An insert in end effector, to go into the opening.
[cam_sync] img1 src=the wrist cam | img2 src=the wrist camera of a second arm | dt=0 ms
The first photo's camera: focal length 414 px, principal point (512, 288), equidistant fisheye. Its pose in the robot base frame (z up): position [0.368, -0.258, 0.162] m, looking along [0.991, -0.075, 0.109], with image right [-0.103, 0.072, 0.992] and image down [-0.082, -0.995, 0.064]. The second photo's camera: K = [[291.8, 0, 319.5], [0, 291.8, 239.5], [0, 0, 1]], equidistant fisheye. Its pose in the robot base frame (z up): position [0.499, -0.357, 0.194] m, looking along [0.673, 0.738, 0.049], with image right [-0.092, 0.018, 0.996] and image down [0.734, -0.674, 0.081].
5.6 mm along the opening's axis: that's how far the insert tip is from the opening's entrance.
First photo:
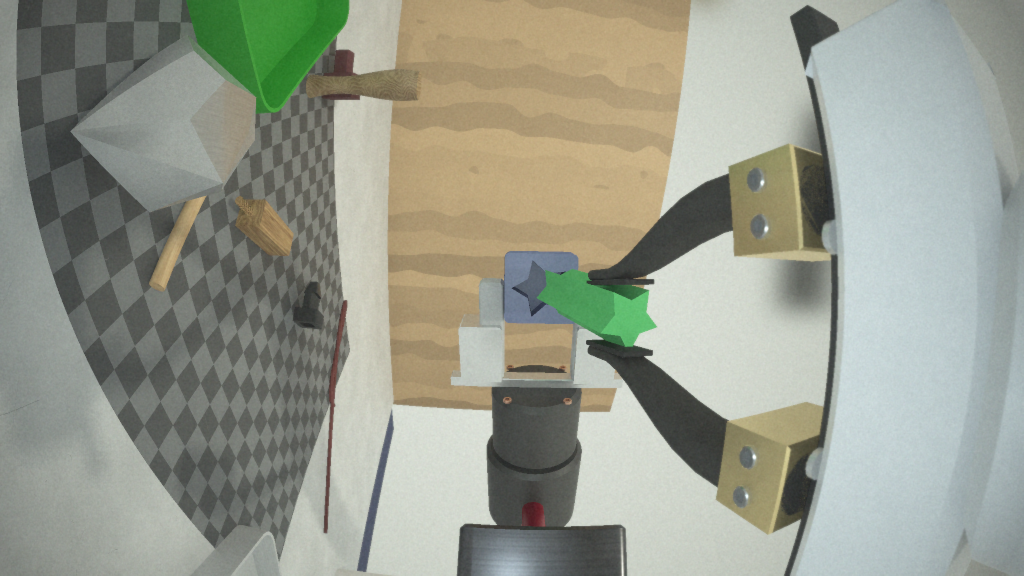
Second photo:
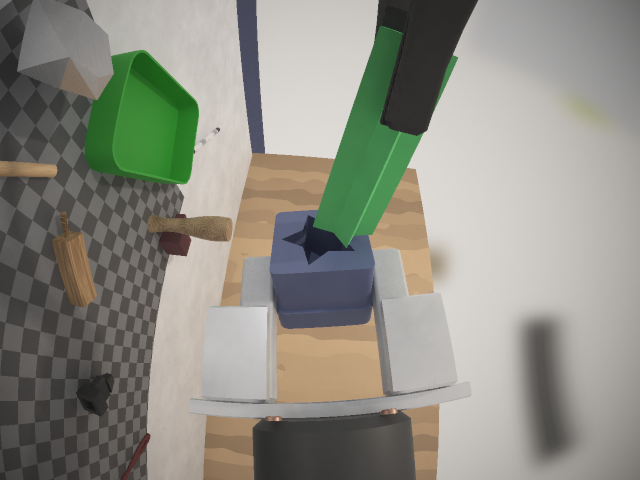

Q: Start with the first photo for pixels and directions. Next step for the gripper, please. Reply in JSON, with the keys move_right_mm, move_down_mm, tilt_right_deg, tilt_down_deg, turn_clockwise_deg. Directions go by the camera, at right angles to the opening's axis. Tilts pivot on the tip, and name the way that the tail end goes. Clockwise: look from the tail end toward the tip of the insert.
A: {"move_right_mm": -8.5, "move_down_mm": 0.2, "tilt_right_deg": -17, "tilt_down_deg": -4, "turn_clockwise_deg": 20}
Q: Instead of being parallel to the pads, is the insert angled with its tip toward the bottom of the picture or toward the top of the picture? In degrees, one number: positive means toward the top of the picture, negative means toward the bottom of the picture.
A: 8
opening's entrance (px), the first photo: (541, 288)
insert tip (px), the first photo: (558, 289)
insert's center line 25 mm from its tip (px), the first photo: (579, 297)
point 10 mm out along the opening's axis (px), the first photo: (542, 290)
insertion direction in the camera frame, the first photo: [0.04, -0.07, 1.00]
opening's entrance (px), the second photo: (320, 236)
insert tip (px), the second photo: (342, 223)
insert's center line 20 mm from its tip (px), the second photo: (359, 181)
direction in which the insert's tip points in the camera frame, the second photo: [-0.25, 0.67, 0.70]
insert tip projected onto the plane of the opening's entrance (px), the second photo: (342, 235)
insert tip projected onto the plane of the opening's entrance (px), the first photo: (557, 288)
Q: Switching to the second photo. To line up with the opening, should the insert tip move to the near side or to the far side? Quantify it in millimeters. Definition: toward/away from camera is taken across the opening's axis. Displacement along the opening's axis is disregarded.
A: 1 mm to the near side
